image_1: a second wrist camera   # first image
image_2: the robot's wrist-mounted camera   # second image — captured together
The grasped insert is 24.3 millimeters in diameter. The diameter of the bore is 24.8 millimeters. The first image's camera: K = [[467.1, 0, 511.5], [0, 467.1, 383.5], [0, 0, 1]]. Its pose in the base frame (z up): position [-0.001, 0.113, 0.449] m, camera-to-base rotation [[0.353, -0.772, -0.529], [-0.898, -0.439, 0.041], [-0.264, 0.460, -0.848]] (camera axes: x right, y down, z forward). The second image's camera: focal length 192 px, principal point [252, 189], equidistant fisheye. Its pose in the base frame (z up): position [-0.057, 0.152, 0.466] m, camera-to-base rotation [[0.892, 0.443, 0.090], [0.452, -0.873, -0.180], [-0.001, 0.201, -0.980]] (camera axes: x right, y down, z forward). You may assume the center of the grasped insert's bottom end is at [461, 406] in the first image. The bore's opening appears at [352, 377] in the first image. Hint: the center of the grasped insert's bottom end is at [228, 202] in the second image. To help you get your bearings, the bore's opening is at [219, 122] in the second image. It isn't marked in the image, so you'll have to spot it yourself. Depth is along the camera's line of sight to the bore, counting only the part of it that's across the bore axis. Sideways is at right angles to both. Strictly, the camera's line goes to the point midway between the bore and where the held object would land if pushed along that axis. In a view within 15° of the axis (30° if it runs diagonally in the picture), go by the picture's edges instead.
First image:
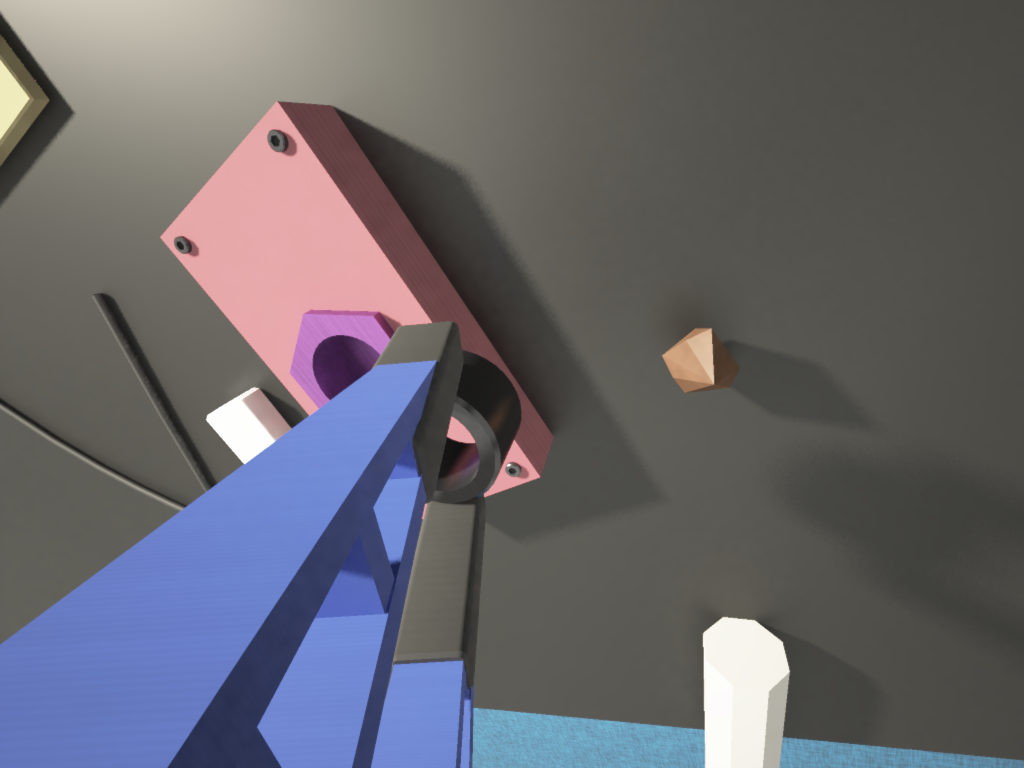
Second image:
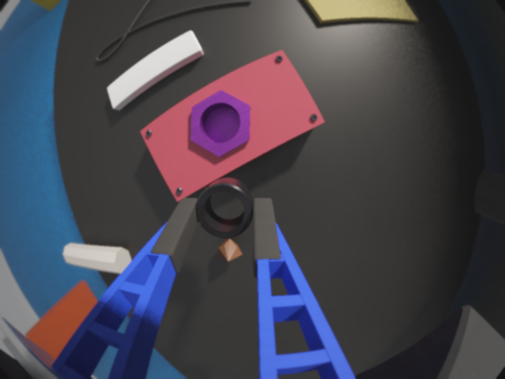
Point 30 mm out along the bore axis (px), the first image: [276, 439]
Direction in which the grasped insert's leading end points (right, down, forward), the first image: [0.26, -0.46, 0.85]
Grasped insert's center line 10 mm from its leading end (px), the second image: [225, 208]
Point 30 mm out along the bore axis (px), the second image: [208, 113]
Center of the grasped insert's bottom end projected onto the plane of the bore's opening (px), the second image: [232, 192]
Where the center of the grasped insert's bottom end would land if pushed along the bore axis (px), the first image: [496, 356]

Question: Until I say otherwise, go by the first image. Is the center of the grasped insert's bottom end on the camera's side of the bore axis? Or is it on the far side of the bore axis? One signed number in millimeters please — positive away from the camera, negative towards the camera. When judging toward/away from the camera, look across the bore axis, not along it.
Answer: -36.7

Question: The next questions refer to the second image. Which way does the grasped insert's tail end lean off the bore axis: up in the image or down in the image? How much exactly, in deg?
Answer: 0 degrees

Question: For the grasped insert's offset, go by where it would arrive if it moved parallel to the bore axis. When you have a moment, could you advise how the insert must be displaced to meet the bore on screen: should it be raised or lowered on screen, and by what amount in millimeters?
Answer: Raised, 42.0 mm

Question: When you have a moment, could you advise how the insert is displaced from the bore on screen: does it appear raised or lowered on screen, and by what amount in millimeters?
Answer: Lowered, 42.0 mm

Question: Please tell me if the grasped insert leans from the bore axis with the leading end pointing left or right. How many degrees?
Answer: 0 degrees
